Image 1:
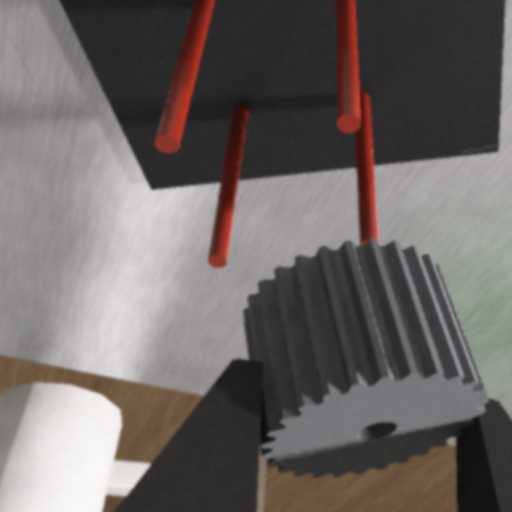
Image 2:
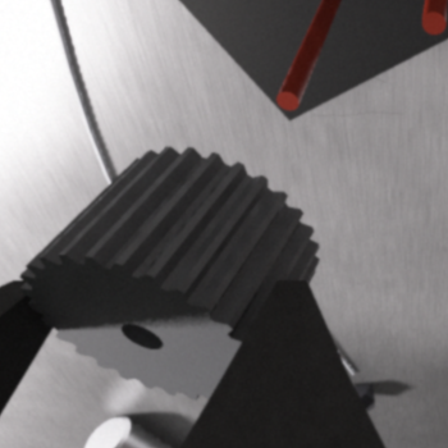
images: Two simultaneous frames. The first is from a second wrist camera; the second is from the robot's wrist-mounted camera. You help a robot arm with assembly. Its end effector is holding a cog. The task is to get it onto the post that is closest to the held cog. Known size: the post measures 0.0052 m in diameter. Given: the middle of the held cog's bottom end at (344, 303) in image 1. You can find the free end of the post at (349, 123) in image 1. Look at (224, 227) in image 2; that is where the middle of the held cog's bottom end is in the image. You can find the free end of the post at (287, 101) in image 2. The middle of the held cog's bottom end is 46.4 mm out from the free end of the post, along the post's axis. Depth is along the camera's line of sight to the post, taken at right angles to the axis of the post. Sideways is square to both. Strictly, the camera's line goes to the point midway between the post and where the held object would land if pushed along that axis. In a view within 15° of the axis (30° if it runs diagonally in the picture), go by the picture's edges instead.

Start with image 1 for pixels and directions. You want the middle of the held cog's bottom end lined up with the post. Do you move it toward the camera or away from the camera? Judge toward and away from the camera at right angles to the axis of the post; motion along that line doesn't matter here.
toward
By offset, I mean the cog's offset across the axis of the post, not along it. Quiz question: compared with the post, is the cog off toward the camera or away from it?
Away from it
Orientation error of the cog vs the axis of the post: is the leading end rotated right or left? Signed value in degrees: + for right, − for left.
-11
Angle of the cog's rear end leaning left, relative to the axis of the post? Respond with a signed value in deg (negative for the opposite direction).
-11
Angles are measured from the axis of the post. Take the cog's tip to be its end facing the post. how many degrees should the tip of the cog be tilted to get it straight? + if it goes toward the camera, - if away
-4°
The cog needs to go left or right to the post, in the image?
Right
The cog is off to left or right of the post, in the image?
Left
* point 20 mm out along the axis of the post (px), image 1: (350, 186)
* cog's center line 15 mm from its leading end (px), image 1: (364, 381)
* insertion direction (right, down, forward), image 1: [-0.03, -0.73, 0.69]
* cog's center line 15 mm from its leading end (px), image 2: (174, 293)
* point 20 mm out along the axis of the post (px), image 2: (265, 151)
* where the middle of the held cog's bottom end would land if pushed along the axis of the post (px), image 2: (286, 89)
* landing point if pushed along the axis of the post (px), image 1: (341, 134)
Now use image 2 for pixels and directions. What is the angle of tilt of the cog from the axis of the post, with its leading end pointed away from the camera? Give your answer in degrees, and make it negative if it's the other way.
-7
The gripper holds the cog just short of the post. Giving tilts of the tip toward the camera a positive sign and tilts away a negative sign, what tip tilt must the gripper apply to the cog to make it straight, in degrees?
-7°
